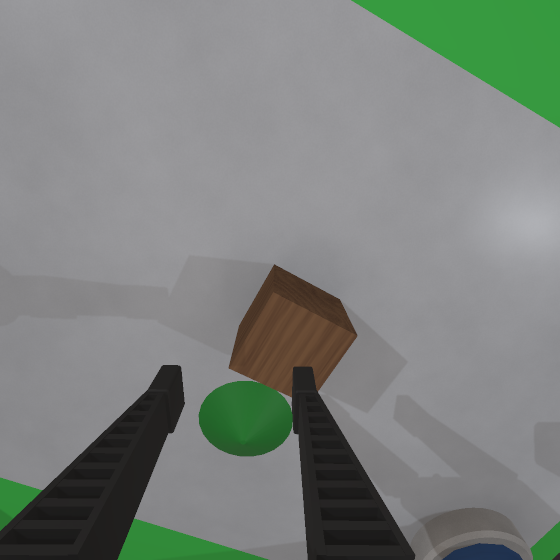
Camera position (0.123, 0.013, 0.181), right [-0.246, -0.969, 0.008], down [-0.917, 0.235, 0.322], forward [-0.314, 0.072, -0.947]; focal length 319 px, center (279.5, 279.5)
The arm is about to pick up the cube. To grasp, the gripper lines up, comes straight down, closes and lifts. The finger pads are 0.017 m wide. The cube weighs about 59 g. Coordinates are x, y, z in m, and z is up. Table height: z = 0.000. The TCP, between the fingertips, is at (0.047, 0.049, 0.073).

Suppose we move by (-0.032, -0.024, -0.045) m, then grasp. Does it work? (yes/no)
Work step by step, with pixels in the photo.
Open fingertips: (265, 371) and (343, 372)
Their height above the table: 0.028 m
Way in: a finger hits the cube at (249, 378).
Answer: no

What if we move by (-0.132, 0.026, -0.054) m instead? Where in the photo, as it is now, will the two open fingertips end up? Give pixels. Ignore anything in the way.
(234, 496) and (297, 497)

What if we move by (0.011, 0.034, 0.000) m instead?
(93, 380) and (203, 381)

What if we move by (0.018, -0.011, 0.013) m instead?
(186, 360) and (313, 361)

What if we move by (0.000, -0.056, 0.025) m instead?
(328, 396) and (465, 397)

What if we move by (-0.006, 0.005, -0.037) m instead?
(197, 351) and (282, 352)

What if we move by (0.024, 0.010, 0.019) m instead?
(112, 369) and (248, 370)

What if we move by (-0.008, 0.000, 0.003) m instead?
(188, 407) and (297, 407)

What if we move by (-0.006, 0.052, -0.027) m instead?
(103, 382) and (191, 383)
